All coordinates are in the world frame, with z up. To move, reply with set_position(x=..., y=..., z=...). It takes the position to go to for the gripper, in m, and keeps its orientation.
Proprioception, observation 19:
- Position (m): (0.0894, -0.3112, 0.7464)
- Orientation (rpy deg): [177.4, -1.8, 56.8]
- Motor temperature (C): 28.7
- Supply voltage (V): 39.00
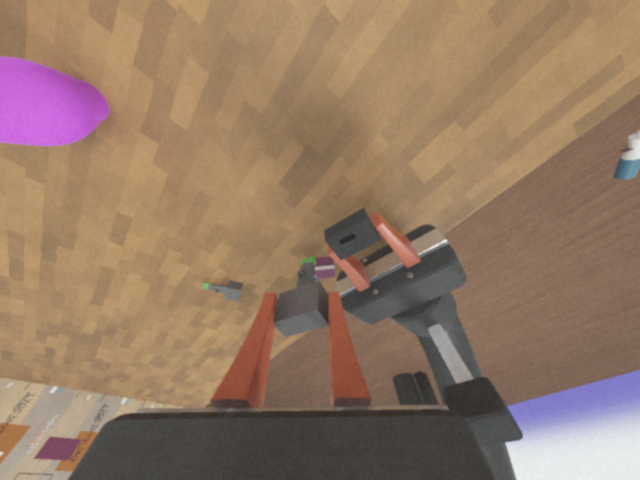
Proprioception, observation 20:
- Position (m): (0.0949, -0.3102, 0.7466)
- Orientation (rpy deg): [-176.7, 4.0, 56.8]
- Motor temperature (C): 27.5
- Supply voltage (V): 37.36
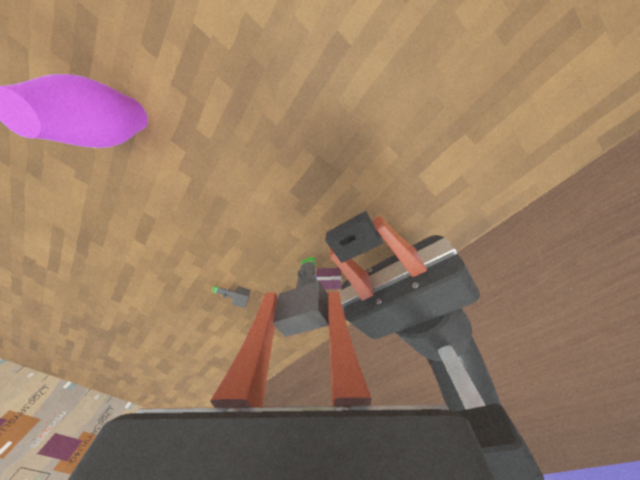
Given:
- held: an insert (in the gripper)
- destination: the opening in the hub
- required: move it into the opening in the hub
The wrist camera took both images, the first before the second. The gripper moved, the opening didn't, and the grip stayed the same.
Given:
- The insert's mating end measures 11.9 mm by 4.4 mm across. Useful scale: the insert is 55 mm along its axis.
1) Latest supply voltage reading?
37.36 V
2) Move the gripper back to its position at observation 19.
set_position(x=0.0894, y=-0.3112, z=0.7464)
